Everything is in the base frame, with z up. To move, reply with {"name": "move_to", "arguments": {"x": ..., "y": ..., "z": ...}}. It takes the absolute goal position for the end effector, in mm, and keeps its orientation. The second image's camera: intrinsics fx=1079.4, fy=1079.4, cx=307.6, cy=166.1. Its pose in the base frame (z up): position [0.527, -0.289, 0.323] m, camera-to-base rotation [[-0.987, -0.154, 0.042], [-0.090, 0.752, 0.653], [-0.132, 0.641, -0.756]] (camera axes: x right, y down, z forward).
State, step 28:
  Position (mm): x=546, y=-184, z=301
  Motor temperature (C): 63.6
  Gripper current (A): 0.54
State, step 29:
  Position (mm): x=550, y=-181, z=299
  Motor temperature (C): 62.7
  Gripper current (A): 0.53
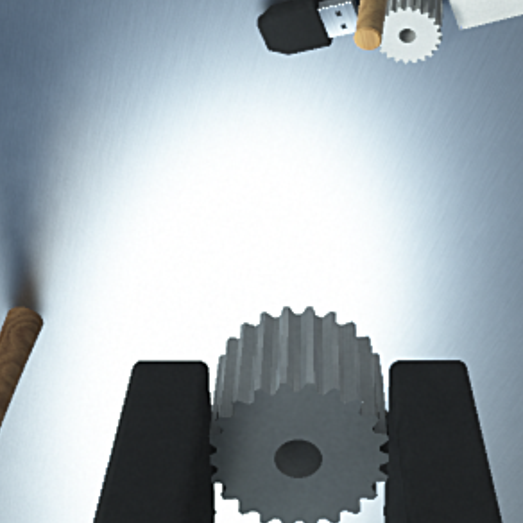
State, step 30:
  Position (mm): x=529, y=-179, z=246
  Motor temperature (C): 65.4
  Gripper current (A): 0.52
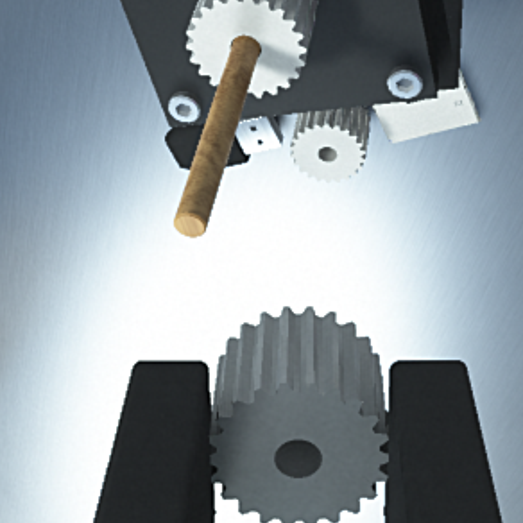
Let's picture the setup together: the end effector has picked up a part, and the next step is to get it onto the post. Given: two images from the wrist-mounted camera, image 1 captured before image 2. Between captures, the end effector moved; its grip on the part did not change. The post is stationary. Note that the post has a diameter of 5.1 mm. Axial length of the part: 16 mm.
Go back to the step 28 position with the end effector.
{"name": "move_to", "arguments": {"x": 546, "y": -184, "z": 301}}

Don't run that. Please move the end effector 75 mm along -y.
{"name": "move_to", "arguments": {"x": 529, "y": -254, "z": 246}}
